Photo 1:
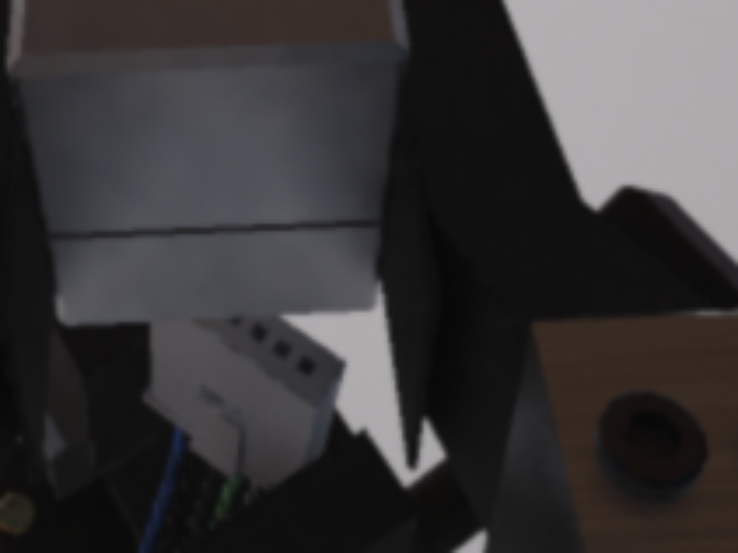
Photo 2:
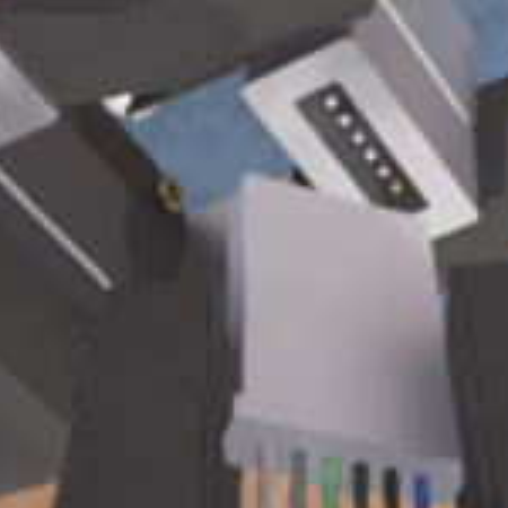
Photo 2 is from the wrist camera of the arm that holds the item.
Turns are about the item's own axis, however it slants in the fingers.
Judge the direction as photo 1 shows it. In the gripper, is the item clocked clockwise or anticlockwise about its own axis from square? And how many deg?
Anticlockwise, 23 deg
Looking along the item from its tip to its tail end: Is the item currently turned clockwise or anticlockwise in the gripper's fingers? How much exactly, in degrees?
Anticlockwise, 23 deg
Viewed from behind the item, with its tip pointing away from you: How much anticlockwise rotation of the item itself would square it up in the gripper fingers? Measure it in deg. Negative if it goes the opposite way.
23
